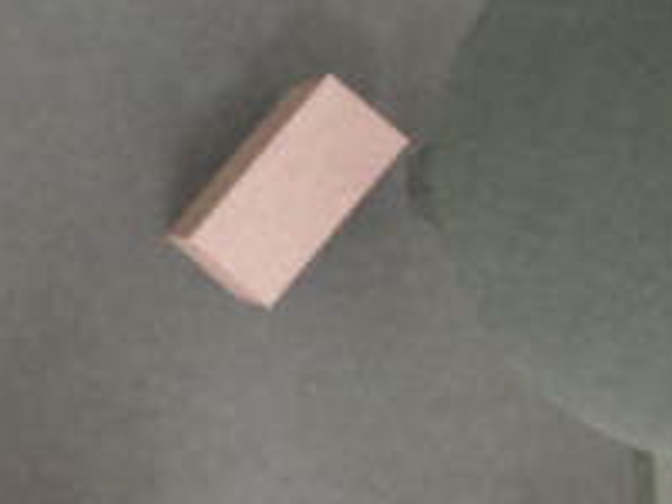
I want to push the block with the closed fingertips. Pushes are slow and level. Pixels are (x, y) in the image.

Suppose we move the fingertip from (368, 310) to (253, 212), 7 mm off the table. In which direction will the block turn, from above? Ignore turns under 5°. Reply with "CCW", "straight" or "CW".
CW
